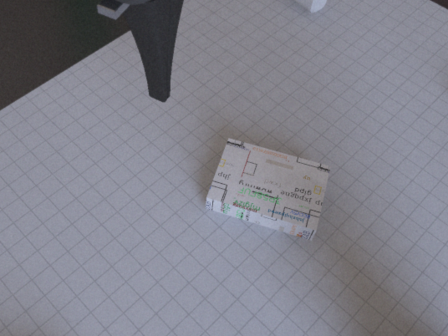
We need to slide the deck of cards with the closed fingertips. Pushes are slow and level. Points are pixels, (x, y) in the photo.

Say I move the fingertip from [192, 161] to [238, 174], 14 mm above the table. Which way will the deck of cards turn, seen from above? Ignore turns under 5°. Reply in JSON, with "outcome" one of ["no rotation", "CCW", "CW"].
{"outcome": "no rotation"}

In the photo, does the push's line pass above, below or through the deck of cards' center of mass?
Through it

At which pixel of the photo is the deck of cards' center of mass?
[268, 187]

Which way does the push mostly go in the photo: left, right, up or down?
right
